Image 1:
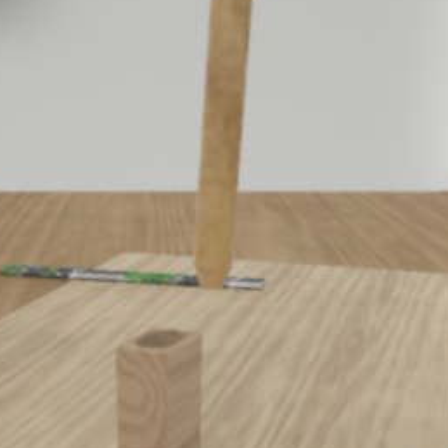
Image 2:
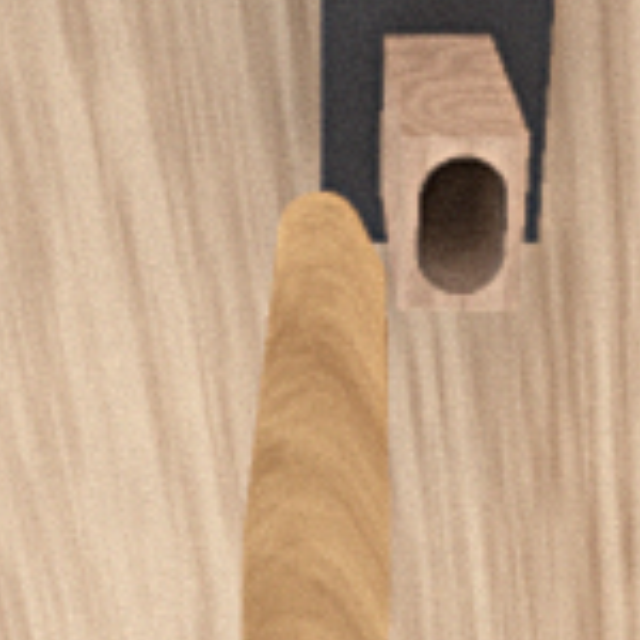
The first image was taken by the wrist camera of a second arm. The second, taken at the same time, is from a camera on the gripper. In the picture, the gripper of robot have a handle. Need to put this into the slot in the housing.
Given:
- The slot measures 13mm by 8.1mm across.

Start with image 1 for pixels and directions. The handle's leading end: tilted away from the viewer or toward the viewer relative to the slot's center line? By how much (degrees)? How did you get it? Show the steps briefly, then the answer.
If it were straight, the handle would be seen about 76° from end-on
It's seen about 79° from end-on
Its rear end leans 79 - 76 = 3° away from the viewer, so its leading end points toward the viewer
Answer: Toward, 3°

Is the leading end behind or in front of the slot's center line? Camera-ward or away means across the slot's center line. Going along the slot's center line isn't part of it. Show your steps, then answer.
Image 1: leading end at (210,286), slot at (160,338)
Image 2: leading end at (333,238), slot at (462,226)
Let g be the gap along the axis, d the offset away from image 1's camera, and s the offset to the right in image 1
s ≈ 9.6 mm
In image 1 it looks 9.8 mm out along the axis: 0.96 g + 0.29 d - 0.01 s = 9.8
In image 2 it looks -1.8 mm out along the axis: 0.32 g + 0.94 d + 0.14 s = -1.8
Solving: g = 12.6 mm, d = -7.6 mm
Answer: In front

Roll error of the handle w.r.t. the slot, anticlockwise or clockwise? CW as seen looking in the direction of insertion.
Anticlockwise

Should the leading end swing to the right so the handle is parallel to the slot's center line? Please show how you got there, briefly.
Leading end at (210,286)
30 mm back along its center line: (222,117)
If it were straight, that would be at (213,117)
The difference has a component of 9.3 px to the right
At about 5.73 px/mm, that's 9.3 / 5.73 = 1.6 mm
Its rear end leans asin(1.6 / 30) = 3° that way, so its leading end points to the left
Answer: Yes

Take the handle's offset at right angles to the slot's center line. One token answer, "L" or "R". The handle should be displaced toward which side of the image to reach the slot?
L

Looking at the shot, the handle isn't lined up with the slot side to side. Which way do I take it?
Left
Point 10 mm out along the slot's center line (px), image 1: (160,289)
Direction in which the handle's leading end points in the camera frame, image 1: [-0.06, 0.95, 0.30]
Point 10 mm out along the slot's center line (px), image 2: (470,263)
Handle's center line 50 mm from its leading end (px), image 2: (319,541)
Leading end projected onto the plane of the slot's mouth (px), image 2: (331,193)
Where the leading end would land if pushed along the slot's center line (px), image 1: (209,350)

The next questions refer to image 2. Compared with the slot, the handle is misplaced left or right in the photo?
Left

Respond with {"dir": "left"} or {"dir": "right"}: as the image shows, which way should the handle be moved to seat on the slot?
{"dir": "right"}

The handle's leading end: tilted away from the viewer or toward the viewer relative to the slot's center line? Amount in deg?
Toward, 3°

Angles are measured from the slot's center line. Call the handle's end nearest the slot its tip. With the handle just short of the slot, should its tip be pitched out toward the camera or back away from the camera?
Back away from the camera
